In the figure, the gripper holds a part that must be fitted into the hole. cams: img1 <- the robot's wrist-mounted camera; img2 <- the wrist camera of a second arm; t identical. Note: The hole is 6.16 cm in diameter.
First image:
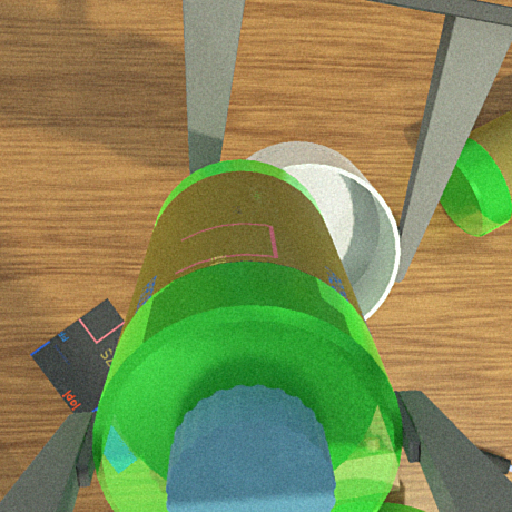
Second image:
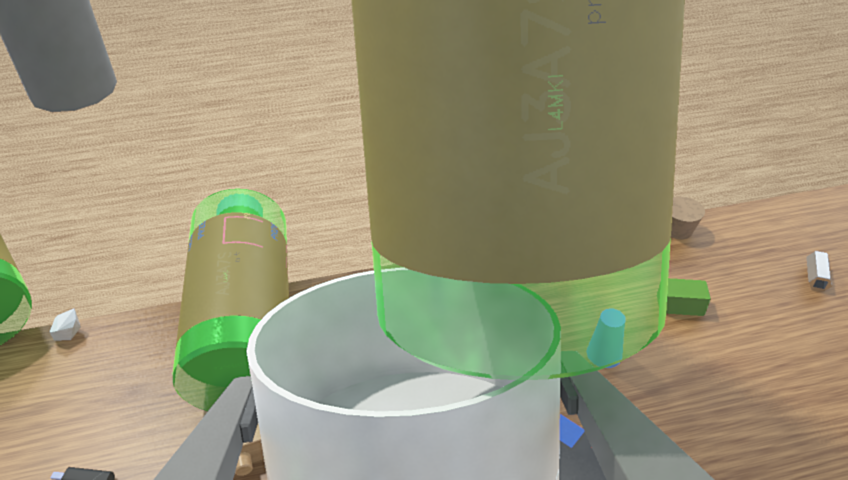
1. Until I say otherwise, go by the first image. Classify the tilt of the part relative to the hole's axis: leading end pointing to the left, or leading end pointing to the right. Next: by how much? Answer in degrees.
1° right
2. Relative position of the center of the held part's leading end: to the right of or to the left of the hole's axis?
Left
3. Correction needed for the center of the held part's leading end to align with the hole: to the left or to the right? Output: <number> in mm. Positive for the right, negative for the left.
+21.4
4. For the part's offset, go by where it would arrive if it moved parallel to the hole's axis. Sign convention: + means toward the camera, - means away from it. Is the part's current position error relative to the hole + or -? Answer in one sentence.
The error is +.
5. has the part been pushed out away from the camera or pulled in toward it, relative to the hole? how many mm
pulled in toward the camera, 10.2 mm
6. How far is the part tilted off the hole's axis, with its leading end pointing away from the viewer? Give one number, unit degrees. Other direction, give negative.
-1
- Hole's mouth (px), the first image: (307, 256)
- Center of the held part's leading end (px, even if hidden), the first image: (240, 242)
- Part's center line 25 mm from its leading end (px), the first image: (241, 268)
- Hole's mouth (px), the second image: (404, 326)
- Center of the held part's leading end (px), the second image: (518, 313)
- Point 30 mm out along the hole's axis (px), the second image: (394, 188)
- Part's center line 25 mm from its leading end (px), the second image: (516, 196)
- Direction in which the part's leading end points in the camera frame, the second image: [0.05, 0.95, 0.31]
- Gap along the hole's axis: 1.9 mm
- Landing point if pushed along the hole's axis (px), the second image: (518, 321)
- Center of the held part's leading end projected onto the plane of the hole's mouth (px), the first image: (240, 240)
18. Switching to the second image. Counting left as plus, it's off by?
-23.7 mm
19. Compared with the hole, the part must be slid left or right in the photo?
Left
